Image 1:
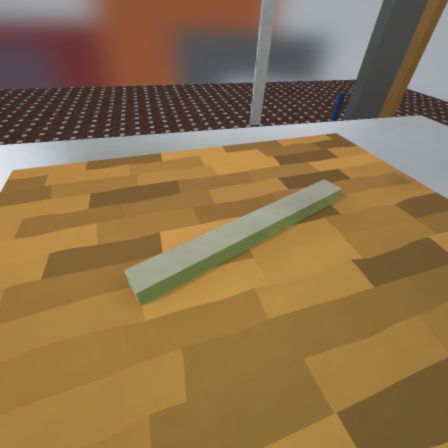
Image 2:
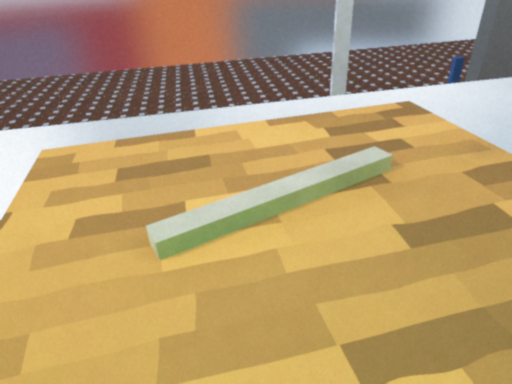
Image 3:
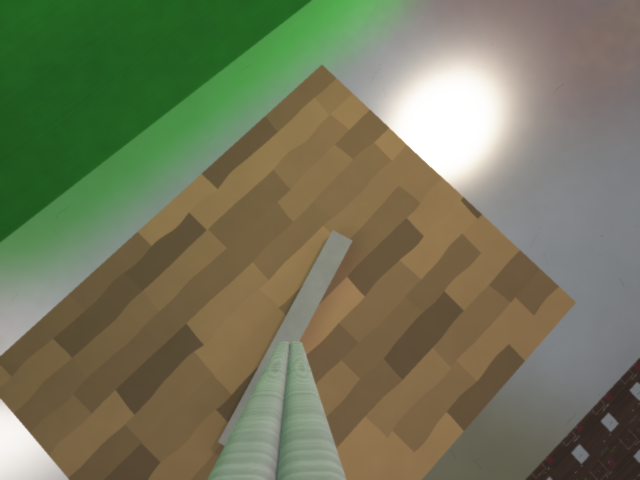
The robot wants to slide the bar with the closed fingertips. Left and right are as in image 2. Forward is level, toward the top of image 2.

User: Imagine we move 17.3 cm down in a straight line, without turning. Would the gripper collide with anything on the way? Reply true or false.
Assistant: true
